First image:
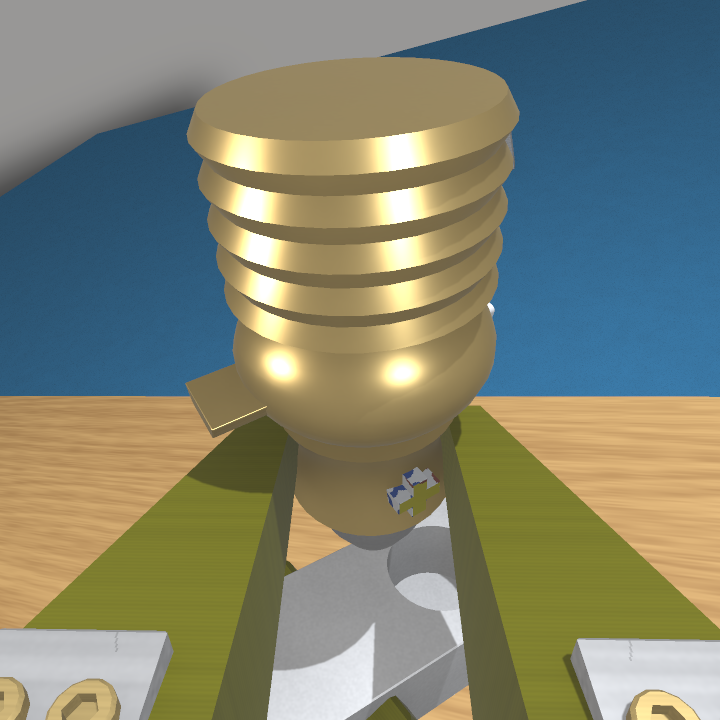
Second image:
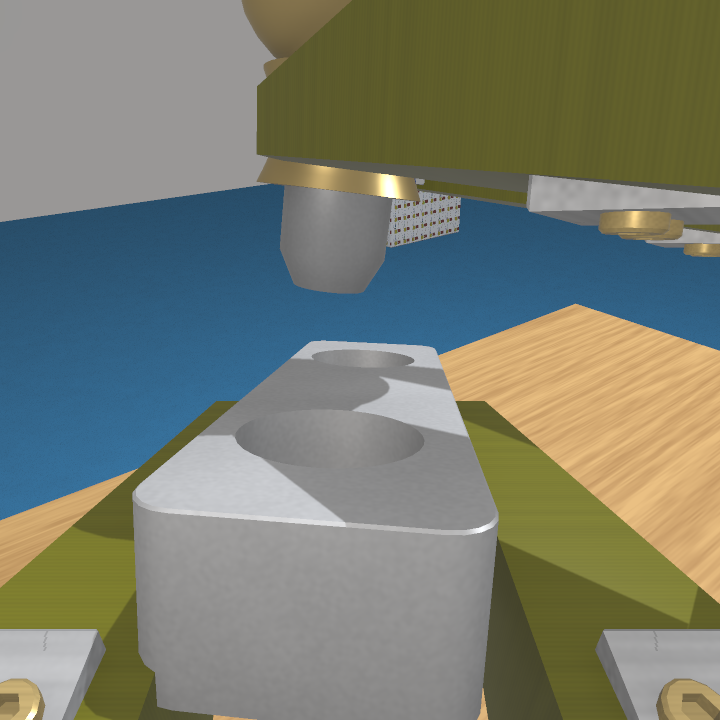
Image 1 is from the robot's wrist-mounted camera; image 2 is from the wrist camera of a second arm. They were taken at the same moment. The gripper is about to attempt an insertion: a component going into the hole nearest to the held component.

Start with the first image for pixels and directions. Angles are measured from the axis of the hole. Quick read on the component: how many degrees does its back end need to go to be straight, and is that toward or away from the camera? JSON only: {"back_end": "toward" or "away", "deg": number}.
{"back_end": "away", "deg": 8}
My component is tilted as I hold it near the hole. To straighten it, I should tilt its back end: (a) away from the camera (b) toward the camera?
a
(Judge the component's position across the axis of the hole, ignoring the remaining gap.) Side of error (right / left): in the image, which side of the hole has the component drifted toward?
Left
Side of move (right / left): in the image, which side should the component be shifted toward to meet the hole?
Right
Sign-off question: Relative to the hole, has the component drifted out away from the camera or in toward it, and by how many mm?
In toward the camera, 3.3 mm
